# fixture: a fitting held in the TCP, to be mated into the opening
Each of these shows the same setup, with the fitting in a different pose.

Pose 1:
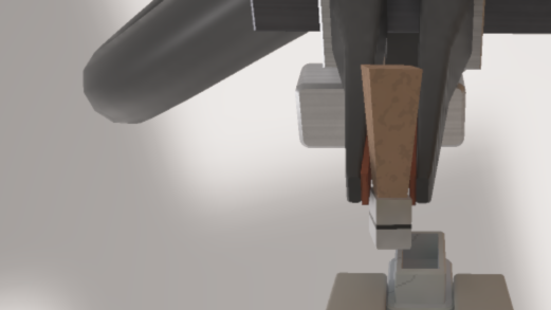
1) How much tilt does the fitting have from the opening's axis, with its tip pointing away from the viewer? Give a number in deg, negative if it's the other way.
-15
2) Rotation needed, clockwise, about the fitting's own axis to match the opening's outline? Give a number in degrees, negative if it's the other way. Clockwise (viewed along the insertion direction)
9
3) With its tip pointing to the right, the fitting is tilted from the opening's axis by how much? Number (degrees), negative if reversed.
-1
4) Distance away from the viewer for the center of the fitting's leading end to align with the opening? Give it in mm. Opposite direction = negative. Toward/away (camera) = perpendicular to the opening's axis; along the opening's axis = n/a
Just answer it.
-0.2
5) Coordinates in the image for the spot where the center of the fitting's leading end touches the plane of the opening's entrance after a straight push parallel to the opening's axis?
(389, 249)

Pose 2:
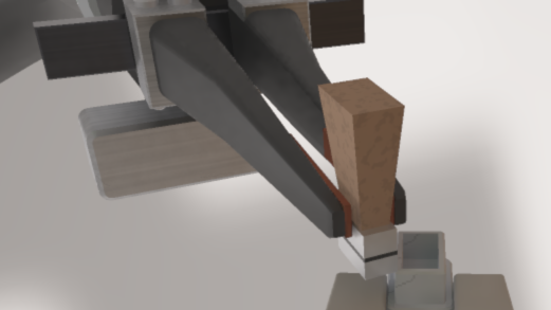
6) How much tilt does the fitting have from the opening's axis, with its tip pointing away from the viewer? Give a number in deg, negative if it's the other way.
0
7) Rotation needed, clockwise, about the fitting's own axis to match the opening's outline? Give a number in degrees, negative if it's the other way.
27
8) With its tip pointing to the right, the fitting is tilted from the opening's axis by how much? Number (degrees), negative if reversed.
0
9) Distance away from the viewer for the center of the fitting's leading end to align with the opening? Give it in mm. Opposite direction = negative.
3.5
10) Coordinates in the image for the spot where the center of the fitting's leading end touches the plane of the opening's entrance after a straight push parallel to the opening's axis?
(367, 261)

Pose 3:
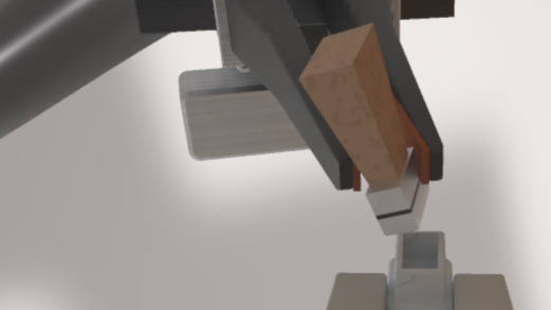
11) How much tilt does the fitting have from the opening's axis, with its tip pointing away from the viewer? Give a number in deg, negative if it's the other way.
5
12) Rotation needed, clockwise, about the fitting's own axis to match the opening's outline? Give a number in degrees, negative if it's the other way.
-10
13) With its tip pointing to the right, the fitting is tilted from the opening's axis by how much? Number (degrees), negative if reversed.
20
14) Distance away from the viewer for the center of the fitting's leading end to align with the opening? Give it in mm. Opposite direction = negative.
3.5
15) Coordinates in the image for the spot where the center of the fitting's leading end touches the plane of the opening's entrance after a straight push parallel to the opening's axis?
(408, 260)

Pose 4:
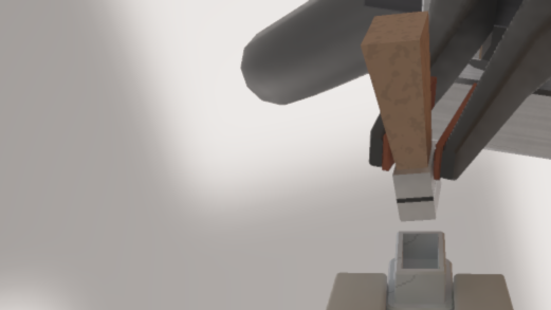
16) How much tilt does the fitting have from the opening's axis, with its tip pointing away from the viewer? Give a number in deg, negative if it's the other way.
1
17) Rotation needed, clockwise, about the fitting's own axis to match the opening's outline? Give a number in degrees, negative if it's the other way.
-5
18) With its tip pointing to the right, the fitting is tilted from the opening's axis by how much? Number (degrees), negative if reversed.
8
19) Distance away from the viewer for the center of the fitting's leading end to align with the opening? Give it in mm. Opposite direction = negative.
1.5
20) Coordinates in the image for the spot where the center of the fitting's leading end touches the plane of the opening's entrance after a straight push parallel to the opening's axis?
(421, 254)

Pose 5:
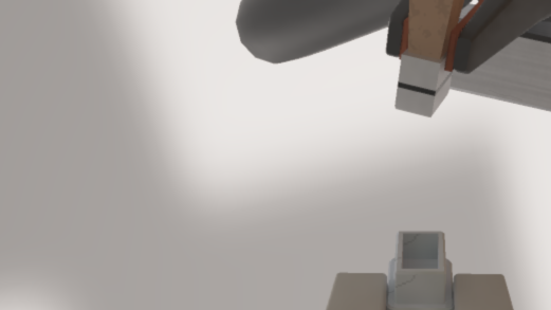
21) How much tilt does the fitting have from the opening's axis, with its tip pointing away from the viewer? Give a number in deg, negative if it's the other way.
0
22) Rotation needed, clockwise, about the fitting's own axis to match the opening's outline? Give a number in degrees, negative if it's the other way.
-15
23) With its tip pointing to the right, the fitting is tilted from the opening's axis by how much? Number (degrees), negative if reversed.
-8
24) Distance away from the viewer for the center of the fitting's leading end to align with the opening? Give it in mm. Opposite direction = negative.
-1.5
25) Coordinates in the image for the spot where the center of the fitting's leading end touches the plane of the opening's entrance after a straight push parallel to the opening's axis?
(420, 246)

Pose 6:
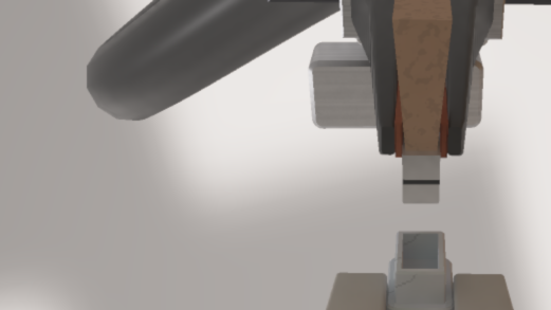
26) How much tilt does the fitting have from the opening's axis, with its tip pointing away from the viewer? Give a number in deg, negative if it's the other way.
0
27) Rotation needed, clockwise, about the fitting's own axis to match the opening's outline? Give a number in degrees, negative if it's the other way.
0
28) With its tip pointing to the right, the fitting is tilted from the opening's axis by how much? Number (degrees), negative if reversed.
0
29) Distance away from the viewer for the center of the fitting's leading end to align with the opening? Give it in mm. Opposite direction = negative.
0.0
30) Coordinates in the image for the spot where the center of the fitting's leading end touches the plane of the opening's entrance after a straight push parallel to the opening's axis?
(420, 250)
